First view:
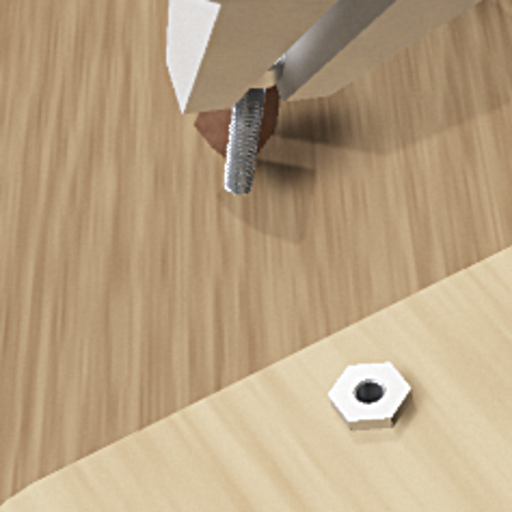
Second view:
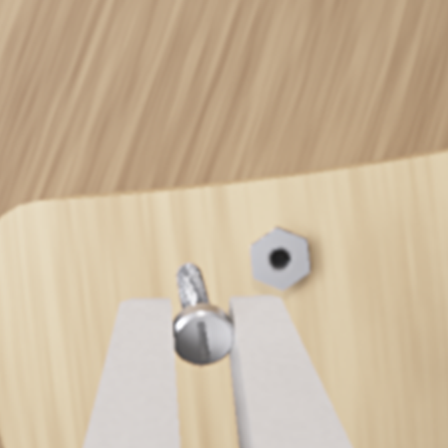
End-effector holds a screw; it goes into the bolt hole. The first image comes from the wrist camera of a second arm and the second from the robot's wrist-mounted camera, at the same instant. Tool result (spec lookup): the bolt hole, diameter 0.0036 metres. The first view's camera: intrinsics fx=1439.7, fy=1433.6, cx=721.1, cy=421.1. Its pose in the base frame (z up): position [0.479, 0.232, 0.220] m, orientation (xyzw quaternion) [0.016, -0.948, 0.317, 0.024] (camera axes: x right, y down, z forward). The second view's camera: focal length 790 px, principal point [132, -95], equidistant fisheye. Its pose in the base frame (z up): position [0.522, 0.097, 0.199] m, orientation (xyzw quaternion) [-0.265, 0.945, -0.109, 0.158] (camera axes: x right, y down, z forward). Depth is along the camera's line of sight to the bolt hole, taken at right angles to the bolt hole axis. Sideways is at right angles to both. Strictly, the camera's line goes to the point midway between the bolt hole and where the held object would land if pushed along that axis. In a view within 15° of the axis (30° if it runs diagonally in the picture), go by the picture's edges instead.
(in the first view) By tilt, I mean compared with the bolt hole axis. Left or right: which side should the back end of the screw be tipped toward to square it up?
Left
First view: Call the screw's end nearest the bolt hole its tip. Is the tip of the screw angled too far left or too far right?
Too far left
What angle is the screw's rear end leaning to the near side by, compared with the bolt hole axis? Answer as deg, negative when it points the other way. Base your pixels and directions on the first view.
6
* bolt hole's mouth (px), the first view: [369, 391]
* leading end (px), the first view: [238, 185]
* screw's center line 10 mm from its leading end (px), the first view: [246, 119]
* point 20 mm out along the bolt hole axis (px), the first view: [345, 287]
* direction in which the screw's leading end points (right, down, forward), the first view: [-0.34, 0.56, 0.76]
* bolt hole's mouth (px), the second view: [279, 259]
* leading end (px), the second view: [188, 274]
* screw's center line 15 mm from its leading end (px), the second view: [199, 322]
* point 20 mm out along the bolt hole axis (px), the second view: [270, 281]
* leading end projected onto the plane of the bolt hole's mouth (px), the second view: [229, 237]
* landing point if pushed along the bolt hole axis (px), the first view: [299, 395]
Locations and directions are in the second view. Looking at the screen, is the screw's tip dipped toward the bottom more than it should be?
No
